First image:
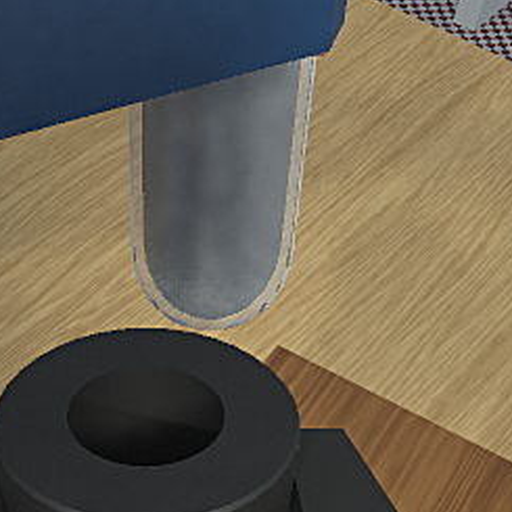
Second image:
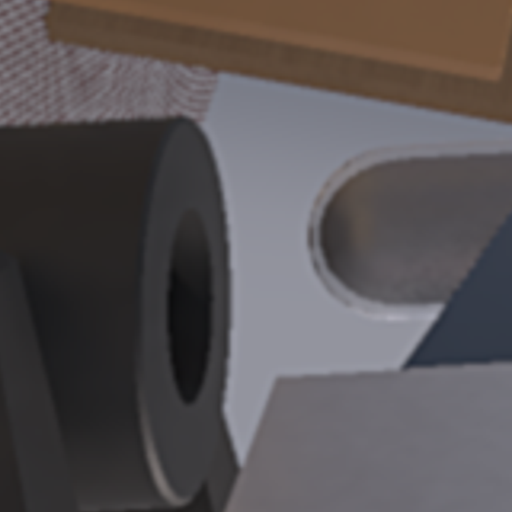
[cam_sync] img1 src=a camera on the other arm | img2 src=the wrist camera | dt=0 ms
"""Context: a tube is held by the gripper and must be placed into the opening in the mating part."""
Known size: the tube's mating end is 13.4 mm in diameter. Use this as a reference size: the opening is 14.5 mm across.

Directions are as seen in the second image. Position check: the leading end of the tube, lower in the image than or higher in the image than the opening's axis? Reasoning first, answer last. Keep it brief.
Tip at x=310, y=236, opening at x=191, y=305
Gap along the axis ≈ 8.2 mm
Pushed straight in, it lands at x=205, y=242
Its miss has a component of 61.5 px up in the image
Scale that way ≈ 13.34 px/mm
Offset = 61.5 / 13.34 = 4.6 mm
=> Higher

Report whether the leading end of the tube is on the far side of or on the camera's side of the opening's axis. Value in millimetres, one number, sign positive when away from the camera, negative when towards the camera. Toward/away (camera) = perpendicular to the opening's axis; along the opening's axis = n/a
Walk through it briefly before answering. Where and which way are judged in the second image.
The second image: tip at x=310, y=236, opening at x=191, y=305
The first image: tip at x=208, y=316, opening at x=146, y=413
Let g be the gap along the axis, d the offset away from the second image's camera, and s the offset downward in the second image
s ≈ -4.6 mm
In the second image it looks 9.0 mm out along the axis: 0.97 g + 0.23 d = 9.0
In the first image it looks 5.6 mm across the axis (right is positive): 0.97 d - 0.24 s = 5.6
Solving: g = 8.2 mm, d = 4.6 mm
=> 4.6
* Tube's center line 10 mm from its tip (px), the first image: x=213, y=210
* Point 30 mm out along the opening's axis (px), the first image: x=143, y=73
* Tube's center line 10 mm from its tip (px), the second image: x=437, y=229
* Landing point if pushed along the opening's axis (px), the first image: x=204, y=390

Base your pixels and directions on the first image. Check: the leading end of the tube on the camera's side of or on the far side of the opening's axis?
Far side

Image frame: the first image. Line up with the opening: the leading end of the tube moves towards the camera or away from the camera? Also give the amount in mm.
Towards, 3.6 mm
